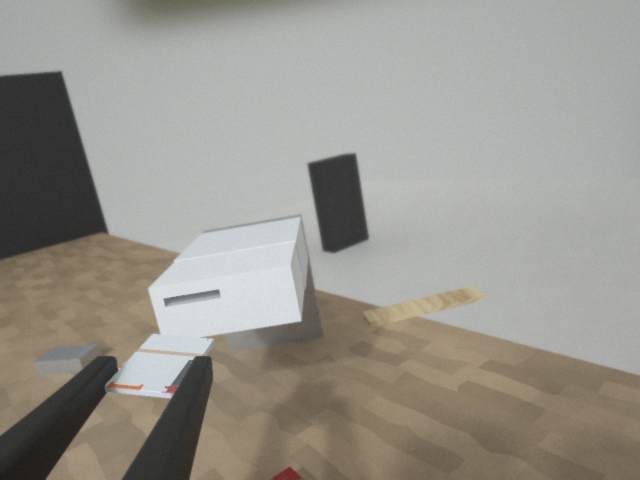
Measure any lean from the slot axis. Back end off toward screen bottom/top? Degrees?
Toward screen bottom, 5°
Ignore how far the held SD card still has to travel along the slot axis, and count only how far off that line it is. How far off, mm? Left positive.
-7.6 mm
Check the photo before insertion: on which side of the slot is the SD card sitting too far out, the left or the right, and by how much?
The right, 7.6 mm
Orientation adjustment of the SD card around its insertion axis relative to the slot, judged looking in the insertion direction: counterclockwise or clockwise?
counterclockwise
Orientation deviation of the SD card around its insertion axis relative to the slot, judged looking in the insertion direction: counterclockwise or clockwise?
clockwise
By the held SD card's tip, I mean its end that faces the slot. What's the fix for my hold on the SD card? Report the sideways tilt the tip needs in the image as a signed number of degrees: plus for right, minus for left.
-9°
